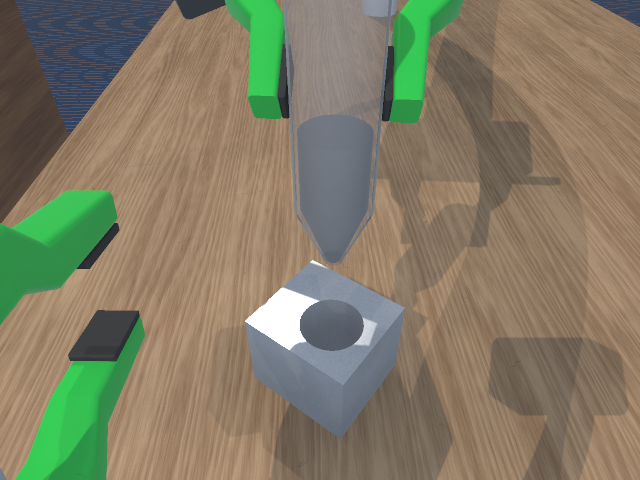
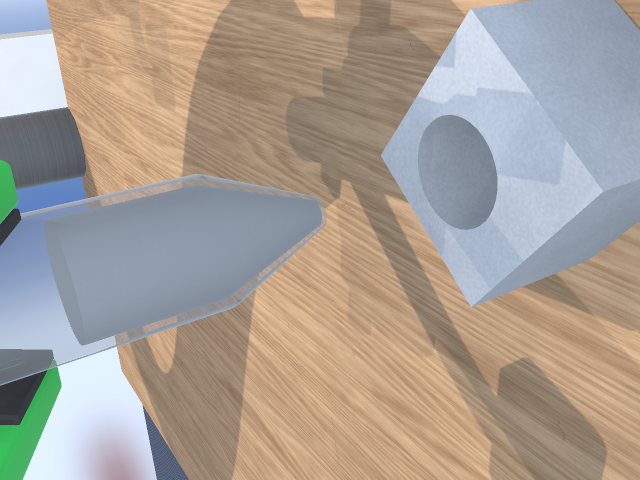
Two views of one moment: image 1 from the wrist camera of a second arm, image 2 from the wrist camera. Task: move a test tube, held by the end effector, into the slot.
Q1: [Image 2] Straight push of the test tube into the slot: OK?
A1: Yes. It's lined up and straight, so guide it straight in.
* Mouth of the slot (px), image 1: (331, 323)
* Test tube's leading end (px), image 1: (333, 259)
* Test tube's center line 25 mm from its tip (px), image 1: (334, 195)
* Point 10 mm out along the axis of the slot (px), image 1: (331, 305)
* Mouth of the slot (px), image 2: (454, 173)
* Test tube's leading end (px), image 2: (318, 212)
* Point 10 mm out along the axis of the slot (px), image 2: (416, 184)
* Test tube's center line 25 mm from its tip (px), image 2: (188, 248)
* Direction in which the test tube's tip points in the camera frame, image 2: [0.85, -0.26, 0.46]
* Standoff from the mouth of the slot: 32.4 mm
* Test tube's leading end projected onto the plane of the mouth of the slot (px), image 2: (454, 174)
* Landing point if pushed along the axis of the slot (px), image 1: (332, 323)
